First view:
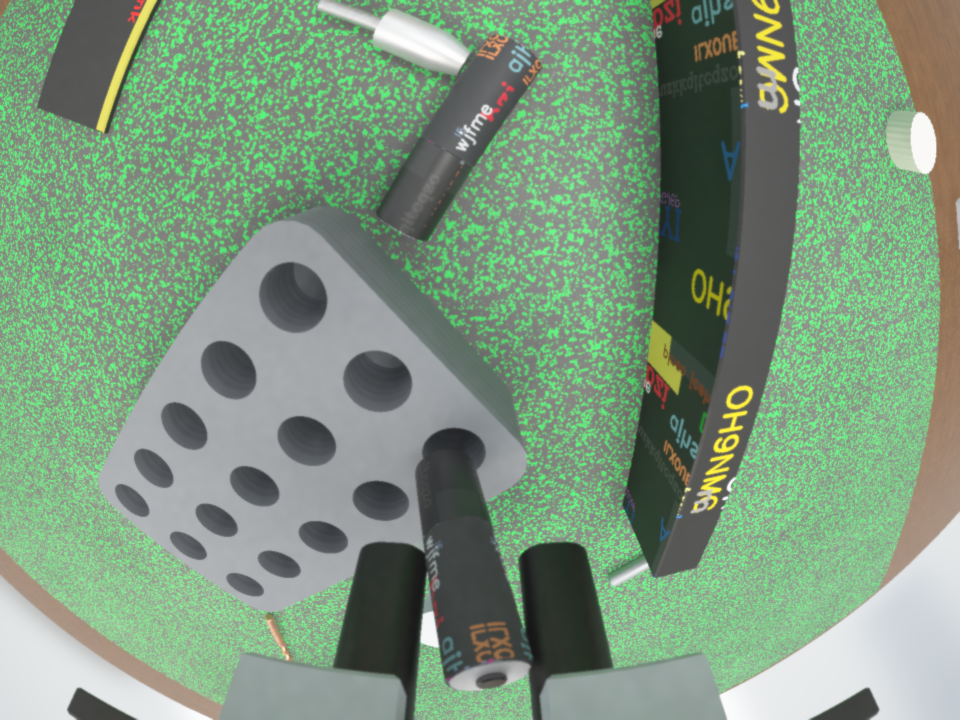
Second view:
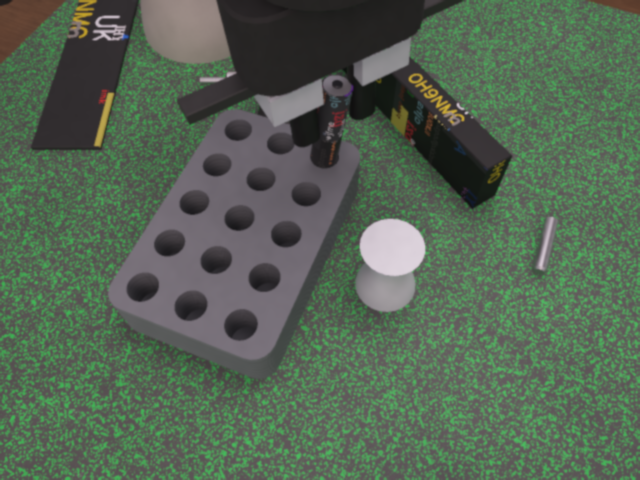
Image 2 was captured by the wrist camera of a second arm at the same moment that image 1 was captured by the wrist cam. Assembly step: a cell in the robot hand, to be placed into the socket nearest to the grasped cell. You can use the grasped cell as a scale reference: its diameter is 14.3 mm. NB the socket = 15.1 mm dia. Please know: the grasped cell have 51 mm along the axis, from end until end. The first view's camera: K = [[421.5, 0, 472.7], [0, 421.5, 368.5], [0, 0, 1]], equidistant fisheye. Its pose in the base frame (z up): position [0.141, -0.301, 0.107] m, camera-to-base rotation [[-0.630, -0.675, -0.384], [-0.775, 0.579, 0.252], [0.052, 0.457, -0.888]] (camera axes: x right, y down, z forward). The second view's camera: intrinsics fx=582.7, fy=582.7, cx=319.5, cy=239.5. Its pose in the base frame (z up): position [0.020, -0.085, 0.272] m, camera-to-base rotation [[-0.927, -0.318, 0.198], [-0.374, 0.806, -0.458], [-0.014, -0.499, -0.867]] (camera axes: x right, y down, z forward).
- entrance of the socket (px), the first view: [454, 453]
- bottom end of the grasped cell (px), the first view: [445, 471]
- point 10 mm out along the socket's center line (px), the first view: [454, 482]
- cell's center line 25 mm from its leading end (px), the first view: [463, 557]
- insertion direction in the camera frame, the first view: [-0.05, -0.46, 0.89]
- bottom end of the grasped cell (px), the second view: [323, 158]
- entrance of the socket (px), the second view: [324, 156]
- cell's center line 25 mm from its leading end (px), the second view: [329, 124]
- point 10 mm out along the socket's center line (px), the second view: [324, 144]
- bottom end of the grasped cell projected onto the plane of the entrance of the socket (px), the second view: [323, 162]
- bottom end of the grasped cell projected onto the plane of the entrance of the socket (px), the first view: [445, 462]

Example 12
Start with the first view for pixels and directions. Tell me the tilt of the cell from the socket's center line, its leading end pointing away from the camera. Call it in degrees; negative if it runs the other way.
-1.5

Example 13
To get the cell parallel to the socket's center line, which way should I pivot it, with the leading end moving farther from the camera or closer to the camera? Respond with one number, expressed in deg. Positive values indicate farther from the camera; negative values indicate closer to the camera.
1.5

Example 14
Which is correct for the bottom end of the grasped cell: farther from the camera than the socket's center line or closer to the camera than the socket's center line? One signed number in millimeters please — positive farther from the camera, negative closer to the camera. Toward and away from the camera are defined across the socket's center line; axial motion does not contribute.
2.8

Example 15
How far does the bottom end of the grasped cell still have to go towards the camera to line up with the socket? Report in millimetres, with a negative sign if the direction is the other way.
2.8

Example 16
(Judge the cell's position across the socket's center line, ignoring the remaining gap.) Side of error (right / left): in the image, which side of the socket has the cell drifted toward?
Left

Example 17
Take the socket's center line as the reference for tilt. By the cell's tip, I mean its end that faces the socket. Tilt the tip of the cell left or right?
Right
